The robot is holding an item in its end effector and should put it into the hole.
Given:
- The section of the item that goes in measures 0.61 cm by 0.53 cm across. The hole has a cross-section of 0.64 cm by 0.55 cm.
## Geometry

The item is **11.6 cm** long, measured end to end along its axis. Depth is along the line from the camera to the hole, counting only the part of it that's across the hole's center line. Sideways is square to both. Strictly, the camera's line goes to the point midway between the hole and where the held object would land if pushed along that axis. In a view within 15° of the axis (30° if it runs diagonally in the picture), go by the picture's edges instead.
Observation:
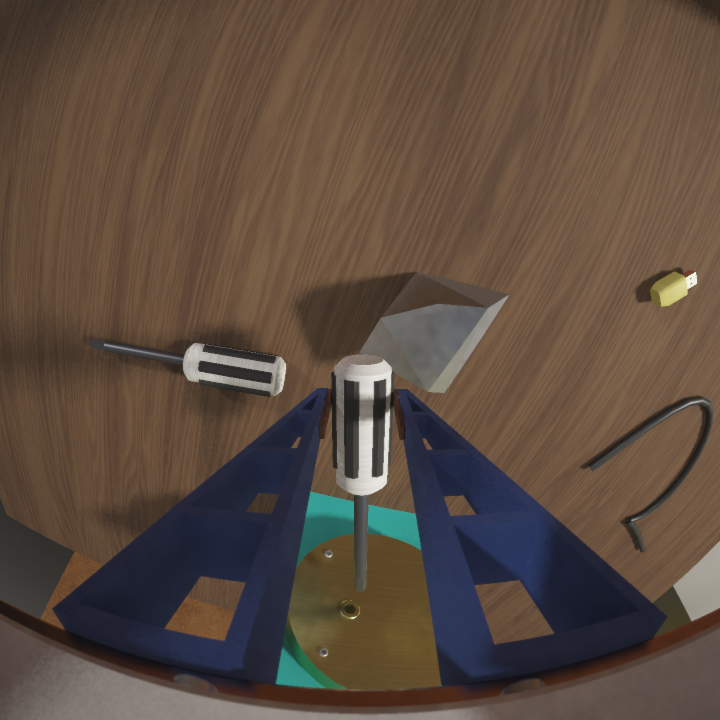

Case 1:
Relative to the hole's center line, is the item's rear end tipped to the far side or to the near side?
far side
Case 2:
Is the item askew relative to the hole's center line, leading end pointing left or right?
right
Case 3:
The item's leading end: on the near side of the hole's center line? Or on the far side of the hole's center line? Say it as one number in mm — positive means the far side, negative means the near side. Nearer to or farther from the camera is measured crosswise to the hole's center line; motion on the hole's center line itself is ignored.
+6.4
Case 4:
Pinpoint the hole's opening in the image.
[350, 608]
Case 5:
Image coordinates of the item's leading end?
[360, 588]
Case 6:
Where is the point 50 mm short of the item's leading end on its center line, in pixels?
[361, 510]
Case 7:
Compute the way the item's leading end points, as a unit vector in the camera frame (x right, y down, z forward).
[-0.01, 0.97, 0.26]
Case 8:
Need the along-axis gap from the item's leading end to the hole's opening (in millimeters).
12.0 mm
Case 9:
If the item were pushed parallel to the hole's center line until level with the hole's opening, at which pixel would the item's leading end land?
[352, 598]
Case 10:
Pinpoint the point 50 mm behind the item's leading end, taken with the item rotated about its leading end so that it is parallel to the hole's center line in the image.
[398, 530]
